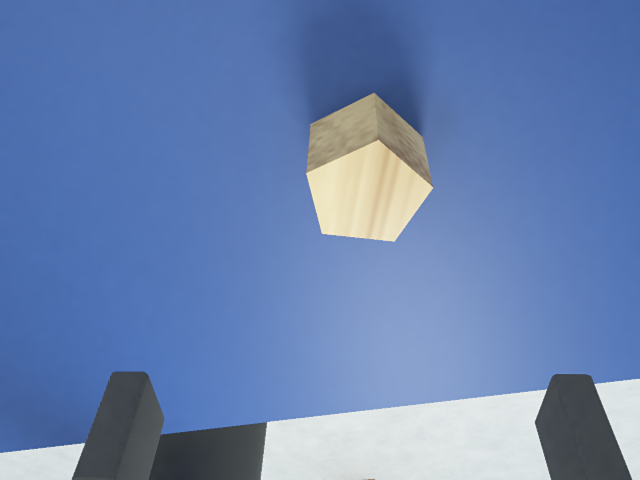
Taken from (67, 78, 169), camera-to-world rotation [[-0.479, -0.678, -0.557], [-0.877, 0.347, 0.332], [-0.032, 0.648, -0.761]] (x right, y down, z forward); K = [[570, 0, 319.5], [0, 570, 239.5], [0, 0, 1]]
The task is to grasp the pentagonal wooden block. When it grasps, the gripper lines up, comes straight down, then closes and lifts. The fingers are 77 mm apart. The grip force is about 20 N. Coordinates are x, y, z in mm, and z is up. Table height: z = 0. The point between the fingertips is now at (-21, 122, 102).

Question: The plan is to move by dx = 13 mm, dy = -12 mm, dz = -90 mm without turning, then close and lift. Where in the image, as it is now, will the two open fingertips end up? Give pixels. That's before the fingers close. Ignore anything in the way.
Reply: (235, 109) and (491, 105)

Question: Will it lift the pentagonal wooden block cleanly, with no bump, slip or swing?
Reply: No.

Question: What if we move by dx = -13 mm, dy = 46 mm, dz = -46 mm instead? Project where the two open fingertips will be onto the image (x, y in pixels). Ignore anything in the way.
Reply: (104, 326) and (357, 326)
